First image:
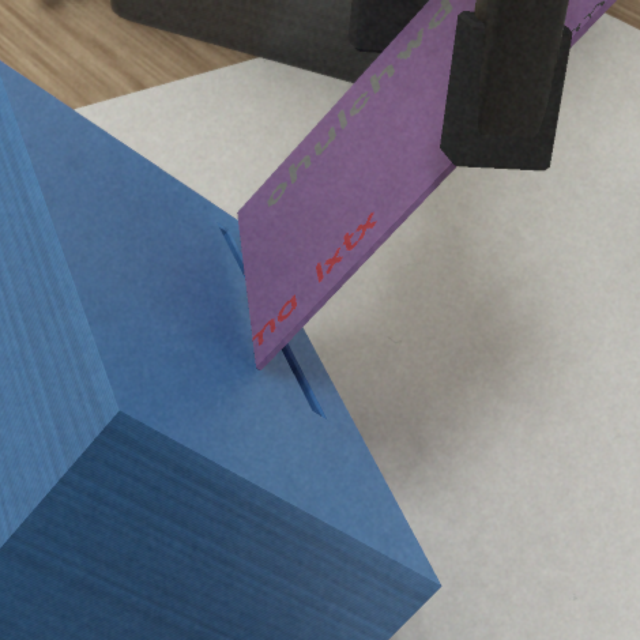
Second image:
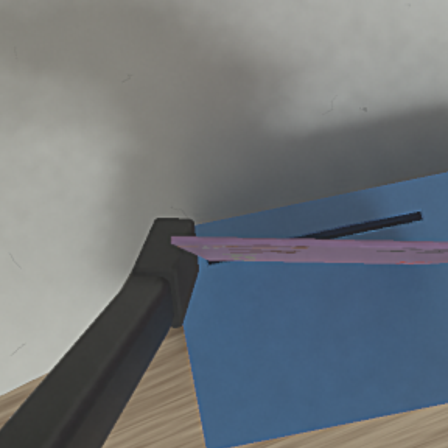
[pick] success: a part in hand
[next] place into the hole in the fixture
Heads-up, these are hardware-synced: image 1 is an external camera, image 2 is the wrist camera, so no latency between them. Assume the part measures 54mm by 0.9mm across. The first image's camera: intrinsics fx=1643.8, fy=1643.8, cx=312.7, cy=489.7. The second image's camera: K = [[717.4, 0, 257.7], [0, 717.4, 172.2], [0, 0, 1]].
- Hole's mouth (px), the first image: (267, 312)
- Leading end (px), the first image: (247, 285)
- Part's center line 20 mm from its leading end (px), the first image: (334, 192)
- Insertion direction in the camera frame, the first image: [-0.65, 0.69, 0.31]
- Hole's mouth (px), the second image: (314, 237)
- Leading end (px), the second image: (316, 260)
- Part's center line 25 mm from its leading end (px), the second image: (327, 257)
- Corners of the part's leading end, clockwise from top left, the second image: (213, 256), (419, 260), (419, 264), (213, 260)
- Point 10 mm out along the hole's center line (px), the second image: (315, 236)
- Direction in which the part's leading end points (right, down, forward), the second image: [-0.01, 0.15, 0.99]
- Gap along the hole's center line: 1.8 mm
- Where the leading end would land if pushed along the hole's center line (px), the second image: (316, 260)
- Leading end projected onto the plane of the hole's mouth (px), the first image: (239, 293)
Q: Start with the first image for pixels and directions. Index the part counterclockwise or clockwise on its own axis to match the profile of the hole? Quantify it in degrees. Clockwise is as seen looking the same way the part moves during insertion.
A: 13° counterclockwise
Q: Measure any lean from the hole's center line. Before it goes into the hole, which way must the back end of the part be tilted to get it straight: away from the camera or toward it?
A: The back end must be tilted 3° away from the camera.
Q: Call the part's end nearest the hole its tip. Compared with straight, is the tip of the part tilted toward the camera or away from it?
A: The tip is tilted 3° away from the camera.
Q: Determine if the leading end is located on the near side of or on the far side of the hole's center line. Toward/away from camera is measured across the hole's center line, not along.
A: Near side
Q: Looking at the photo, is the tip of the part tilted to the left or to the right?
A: To the left.
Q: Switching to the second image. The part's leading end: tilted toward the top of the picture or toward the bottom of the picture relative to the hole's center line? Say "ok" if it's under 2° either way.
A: ok
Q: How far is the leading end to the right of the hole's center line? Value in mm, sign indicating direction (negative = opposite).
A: 0.5
